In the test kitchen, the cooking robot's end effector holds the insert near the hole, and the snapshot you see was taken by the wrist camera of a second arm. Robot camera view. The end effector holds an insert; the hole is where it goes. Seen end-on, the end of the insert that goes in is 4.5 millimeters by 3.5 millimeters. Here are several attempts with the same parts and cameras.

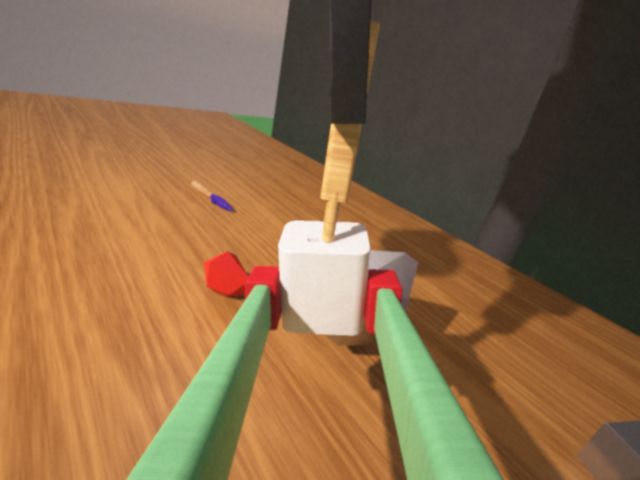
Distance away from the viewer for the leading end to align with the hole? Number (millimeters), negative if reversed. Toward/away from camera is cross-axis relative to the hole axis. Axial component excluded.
1
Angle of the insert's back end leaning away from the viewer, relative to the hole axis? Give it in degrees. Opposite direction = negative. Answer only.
4

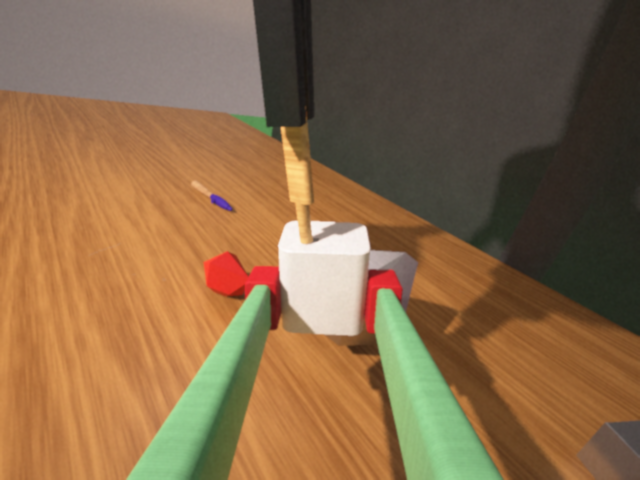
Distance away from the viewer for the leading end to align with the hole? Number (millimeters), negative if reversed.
2
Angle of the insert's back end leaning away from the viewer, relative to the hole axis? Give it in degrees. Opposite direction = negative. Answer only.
0

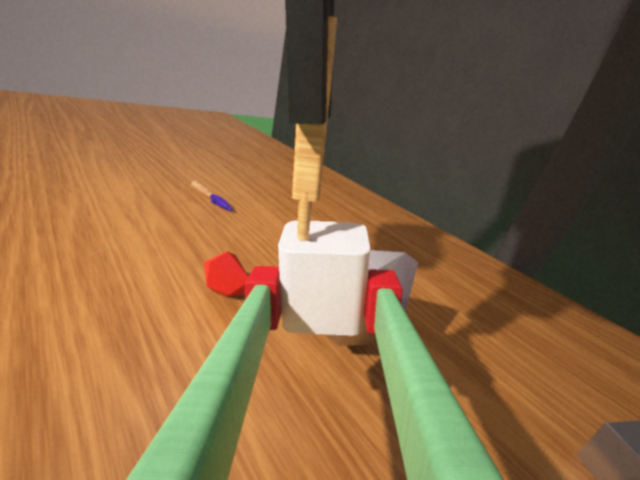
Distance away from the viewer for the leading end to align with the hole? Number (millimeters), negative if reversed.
0
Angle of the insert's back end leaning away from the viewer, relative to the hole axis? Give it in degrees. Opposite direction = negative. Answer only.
0

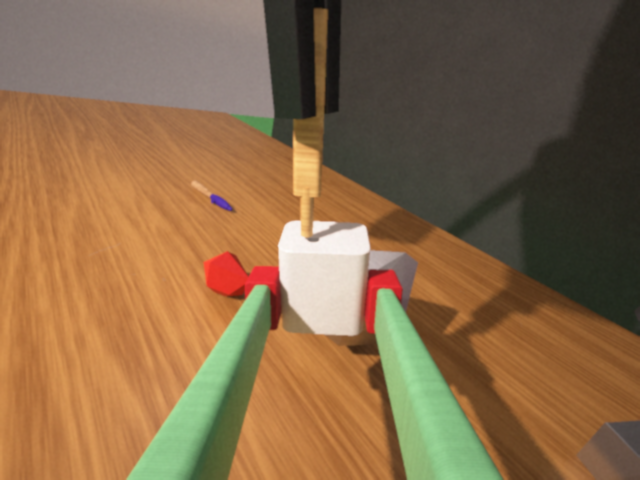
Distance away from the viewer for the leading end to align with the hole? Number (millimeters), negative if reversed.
0
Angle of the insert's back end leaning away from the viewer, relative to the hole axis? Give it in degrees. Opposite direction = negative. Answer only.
0

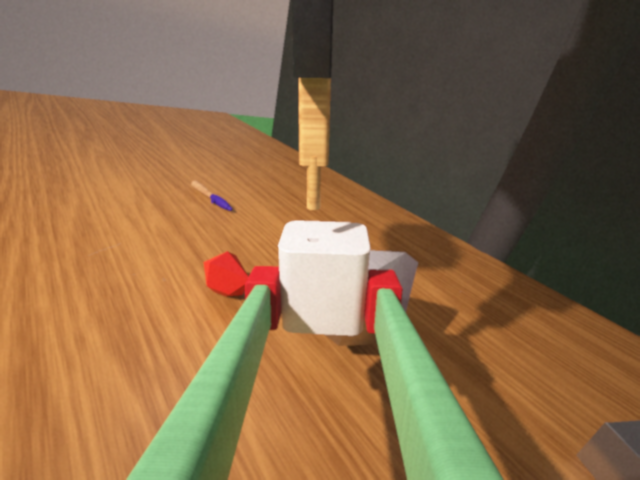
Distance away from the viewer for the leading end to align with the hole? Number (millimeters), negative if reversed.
0
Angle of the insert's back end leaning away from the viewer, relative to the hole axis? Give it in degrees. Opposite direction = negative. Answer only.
0

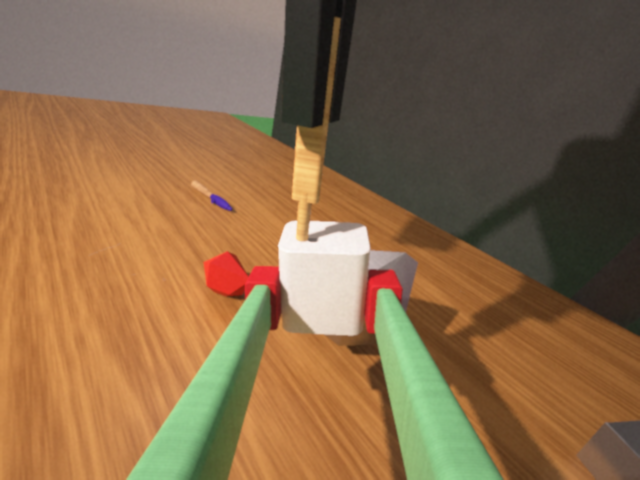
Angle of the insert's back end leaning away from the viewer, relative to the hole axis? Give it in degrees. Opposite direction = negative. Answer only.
-2

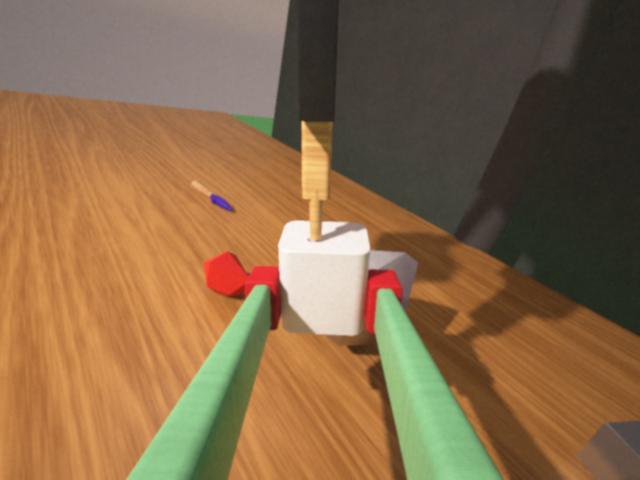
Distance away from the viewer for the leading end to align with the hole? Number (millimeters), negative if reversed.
1
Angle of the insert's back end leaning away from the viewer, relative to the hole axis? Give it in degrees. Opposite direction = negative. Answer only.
0

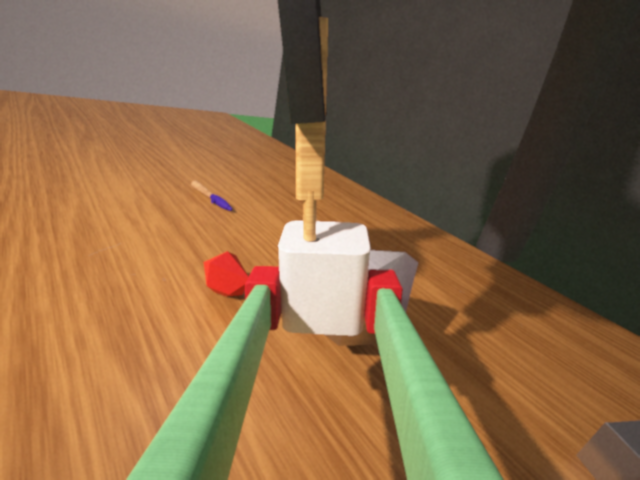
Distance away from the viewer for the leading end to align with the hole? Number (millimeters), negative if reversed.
1
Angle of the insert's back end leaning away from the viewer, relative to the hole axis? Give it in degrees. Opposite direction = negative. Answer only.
4
